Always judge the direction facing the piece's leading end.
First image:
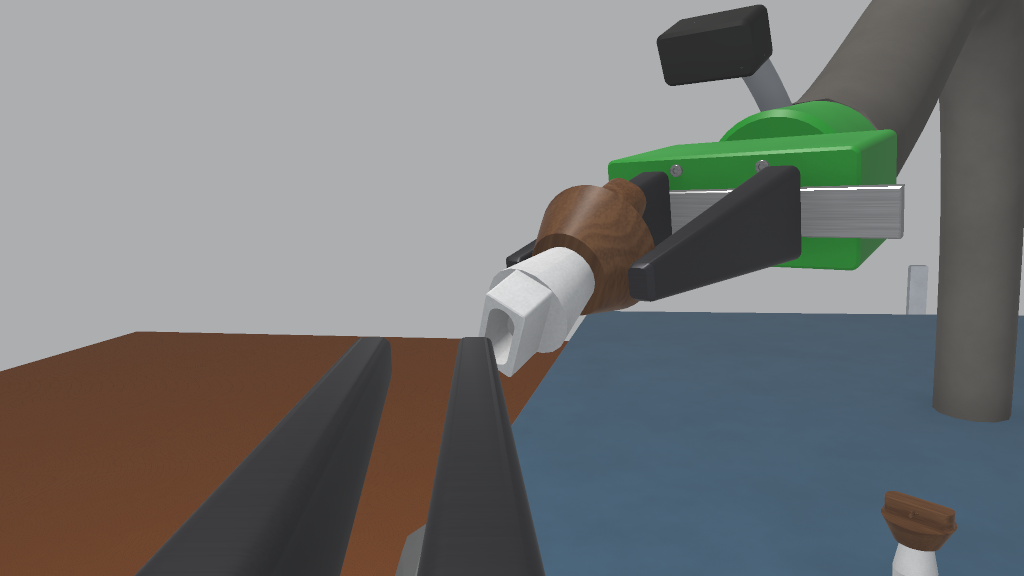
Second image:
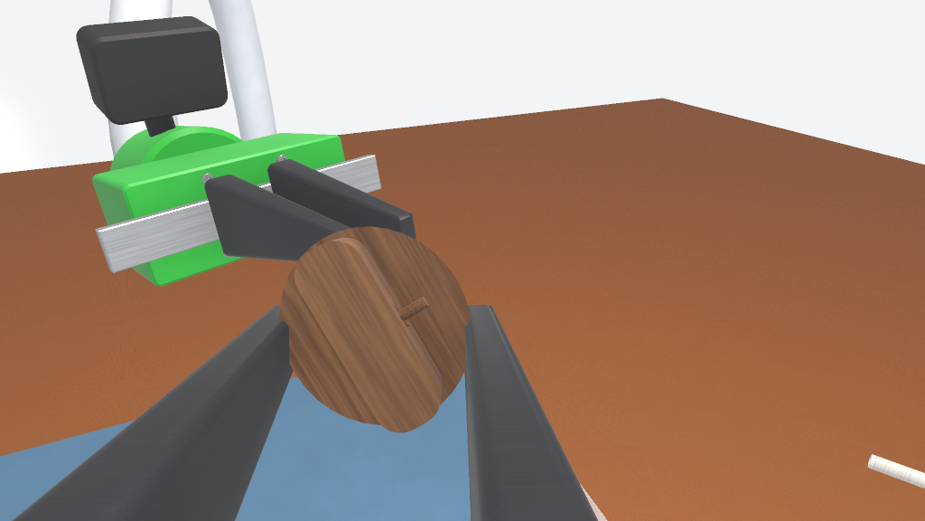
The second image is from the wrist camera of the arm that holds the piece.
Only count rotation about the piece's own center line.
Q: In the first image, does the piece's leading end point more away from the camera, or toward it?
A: toward
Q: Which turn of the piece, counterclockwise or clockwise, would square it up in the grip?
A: counterclockwise
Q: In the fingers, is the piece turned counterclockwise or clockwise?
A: clockwise
